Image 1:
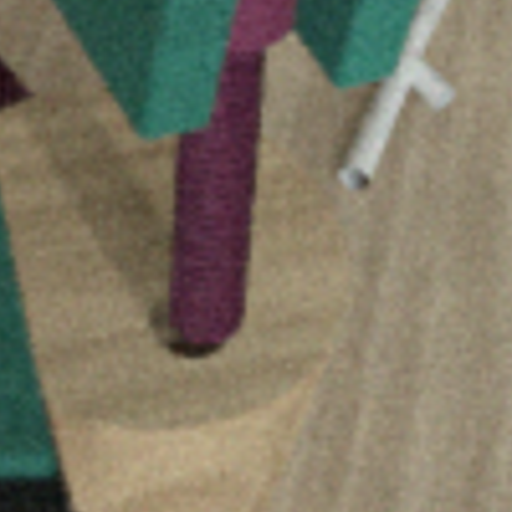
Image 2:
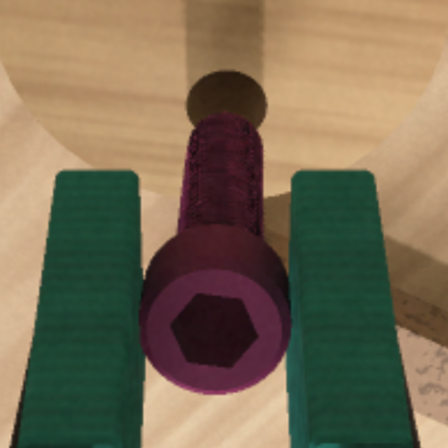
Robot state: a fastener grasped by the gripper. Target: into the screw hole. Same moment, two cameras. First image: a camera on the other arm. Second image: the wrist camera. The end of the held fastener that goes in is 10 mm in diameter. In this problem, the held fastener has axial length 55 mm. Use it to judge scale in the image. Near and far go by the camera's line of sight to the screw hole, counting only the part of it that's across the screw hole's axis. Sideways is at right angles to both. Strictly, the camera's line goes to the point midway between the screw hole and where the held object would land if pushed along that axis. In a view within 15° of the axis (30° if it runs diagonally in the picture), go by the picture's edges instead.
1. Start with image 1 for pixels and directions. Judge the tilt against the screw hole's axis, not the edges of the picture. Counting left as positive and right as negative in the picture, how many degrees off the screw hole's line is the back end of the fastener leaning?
9°
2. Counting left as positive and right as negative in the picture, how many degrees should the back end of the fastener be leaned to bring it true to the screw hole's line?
-9°
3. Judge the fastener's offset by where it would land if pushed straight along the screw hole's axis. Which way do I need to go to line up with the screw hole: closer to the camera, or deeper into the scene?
Deeper into the scene.
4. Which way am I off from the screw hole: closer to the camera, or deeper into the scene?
Closer to the camera.
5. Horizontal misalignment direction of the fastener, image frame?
right
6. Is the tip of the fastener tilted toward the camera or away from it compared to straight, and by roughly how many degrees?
Toward the camera, 8°
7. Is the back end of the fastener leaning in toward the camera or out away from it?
away
